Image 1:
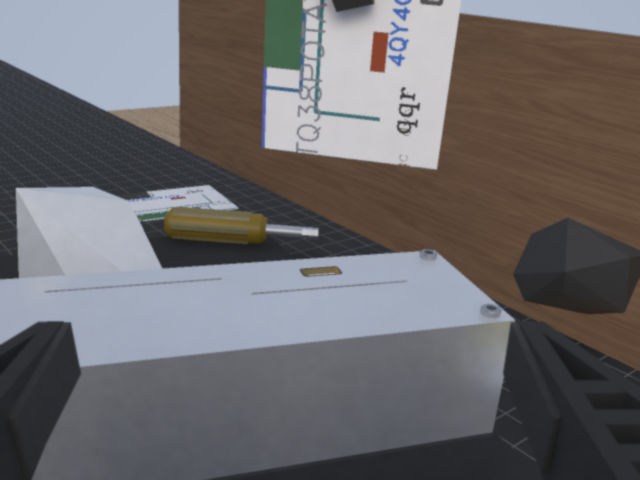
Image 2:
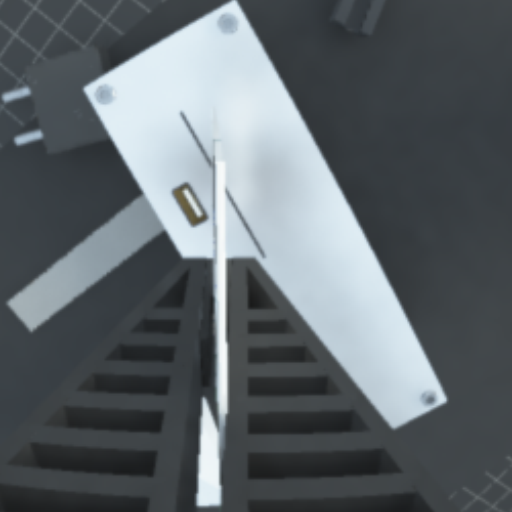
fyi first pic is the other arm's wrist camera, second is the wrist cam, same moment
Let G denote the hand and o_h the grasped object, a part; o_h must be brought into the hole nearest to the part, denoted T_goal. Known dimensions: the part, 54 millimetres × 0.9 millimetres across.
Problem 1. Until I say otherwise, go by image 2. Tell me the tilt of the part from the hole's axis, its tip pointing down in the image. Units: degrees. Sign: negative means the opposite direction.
0

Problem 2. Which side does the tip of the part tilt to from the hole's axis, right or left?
left

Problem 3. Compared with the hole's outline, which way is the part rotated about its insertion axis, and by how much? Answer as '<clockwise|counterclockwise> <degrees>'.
clockwise 29

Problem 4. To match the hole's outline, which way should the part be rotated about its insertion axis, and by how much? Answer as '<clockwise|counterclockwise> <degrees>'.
counterclockwise 29

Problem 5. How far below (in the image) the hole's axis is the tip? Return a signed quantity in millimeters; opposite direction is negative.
-1.2
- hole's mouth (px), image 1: (332, 287)
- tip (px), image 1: (347, 158)
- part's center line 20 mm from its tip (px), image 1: (353, 92)
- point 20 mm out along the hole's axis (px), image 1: (337, 230)
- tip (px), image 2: (214, 216)
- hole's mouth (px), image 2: (223, 186)
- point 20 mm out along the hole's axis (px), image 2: (221, 200)
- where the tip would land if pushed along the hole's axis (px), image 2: (221, 182)
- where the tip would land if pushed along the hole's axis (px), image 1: (336, 286)
